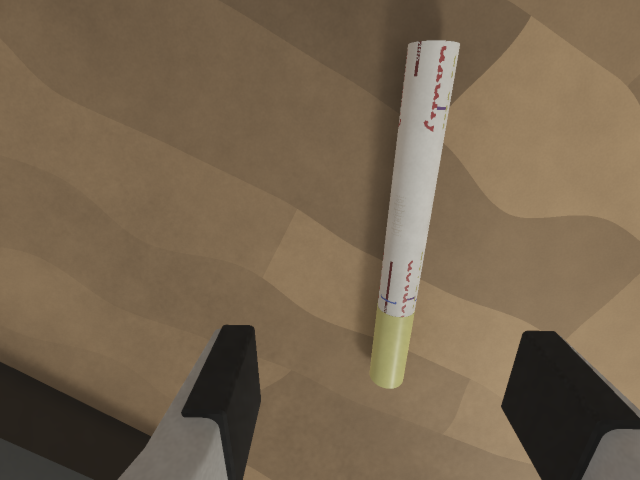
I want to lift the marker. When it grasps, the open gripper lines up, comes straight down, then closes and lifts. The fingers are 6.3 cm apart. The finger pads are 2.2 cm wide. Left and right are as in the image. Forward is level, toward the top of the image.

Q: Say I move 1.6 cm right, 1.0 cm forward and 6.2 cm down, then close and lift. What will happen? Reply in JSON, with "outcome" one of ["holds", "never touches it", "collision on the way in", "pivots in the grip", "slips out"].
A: {"outcome": "holds"}

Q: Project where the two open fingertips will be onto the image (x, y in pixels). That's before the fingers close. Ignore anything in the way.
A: (325, 237) and (479, 239)

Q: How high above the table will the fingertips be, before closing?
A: 0.5 cm

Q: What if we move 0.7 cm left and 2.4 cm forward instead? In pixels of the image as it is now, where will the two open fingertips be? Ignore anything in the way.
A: (220, 282) and (502, 287)

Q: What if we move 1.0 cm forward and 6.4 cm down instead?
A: (287, 234) and (437, 236)
